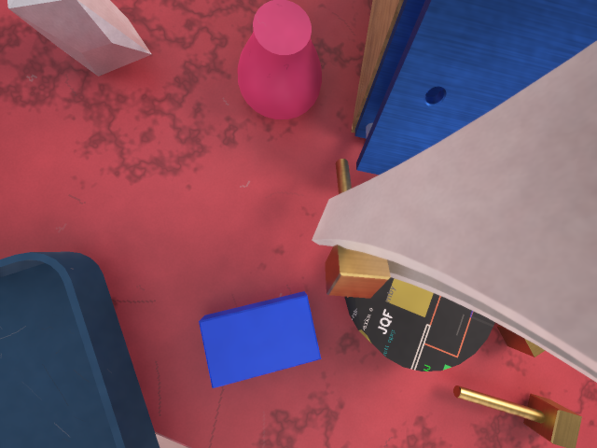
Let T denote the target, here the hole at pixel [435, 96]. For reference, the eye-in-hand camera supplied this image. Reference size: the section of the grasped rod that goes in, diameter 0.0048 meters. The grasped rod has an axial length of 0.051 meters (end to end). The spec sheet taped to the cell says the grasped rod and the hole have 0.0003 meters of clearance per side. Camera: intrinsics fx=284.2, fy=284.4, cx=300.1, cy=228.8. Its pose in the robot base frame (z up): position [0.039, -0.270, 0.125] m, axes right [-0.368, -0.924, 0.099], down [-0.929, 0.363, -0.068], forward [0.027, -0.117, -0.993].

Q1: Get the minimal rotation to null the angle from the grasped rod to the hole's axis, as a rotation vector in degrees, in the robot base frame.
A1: [-2, 2, -4]

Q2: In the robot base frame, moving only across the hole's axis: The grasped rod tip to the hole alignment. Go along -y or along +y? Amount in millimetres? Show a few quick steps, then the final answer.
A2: Move right ≈ 33.0 mm, along [-0.22, -0.88, 0.42]
Move farther from the camera ≈ -15.7 mm, along [-0.66, -0.18, -0.73]
y: 33.0 × -0.88 + -15.7 × -0.18 = -26.2 mm
Answer: 26.2 mm -y

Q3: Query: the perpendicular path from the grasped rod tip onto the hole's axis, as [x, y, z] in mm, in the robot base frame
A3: [3.1, -26.2, 25.3]

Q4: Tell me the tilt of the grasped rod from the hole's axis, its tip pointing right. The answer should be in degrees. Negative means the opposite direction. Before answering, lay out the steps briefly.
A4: Tip at x=341, y=163
50 mm back along its center line: x=356, y=283
If it were straight, that would be at x=341, y=280
The difference has a component of 12.7 px right
At about 3.6 px/mm, that's 12.7 / 3.6 = 3.5 mm
Its rear end leans asin(3.5 / 50) = 4° that way, so its tip points left
Answer: -4

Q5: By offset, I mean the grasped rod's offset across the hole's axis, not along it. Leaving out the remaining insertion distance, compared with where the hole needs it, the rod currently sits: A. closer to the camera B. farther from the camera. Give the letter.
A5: B

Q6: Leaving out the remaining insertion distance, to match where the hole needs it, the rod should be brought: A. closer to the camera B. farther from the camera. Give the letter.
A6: A

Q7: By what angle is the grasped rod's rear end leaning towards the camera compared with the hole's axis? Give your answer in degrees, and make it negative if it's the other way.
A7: -3

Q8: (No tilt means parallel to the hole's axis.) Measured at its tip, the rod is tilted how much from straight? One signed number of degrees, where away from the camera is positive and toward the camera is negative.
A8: -3°
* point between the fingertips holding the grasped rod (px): x=340, y=234
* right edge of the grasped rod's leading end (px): x=348, y=161
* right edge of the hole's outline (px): x=444, y=94
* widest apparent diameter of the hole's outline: 20 px
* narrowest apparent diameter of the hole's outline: 15 px
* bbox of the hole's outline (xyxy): [425, 88, 444, 104]
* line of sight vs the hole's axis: 32°
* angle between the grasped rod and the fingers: 60°
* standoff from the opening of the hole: 1.9 mm
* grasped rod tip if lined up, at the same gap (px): x=436, y=99
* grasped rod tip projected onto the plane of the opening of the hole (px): x=341, y=159
